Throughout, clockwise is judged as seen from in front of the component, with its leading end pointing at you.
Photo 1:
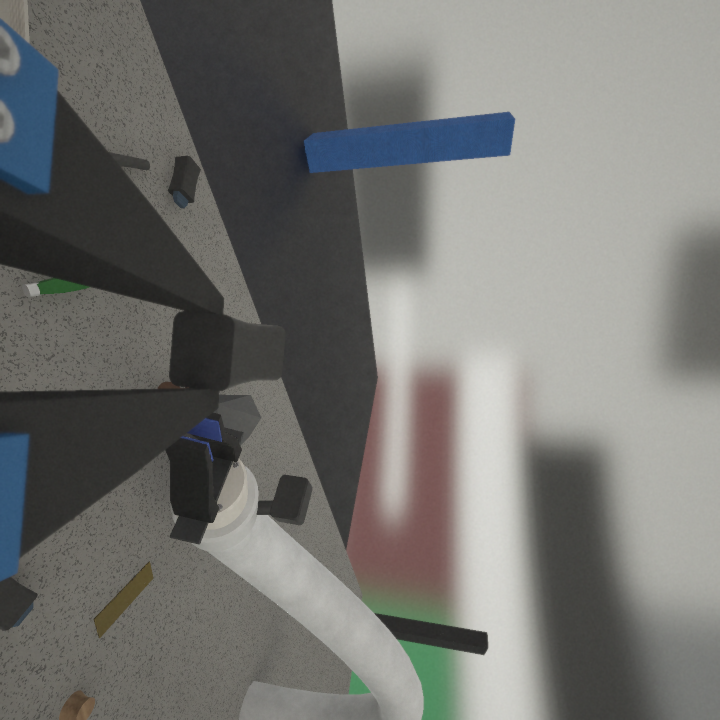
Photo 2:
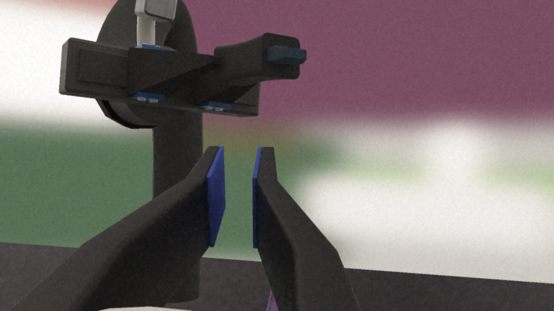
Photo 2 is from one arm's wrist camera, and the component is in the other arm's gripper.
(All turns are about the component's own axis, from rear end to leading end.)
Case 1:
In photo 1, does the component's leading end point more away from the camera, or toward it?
away

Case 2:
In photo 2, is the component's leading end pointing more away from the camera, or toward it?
toward

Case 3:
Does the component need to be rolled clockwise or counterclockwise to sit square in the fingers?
clockwise

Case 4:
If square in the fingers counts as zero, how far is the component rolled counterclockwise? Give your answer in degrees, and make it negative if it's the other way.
4
